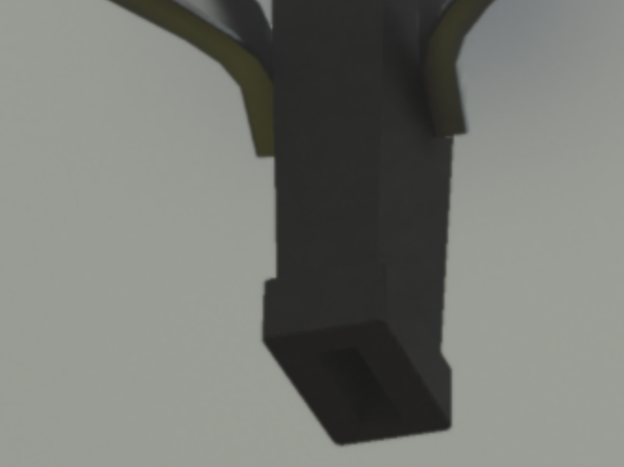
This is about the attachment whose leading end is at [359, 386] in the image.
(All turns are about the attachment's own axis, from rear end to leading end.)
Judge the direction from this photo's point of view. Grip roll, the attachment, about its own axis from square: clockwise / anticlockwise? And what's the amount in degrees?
11° anticlockwise
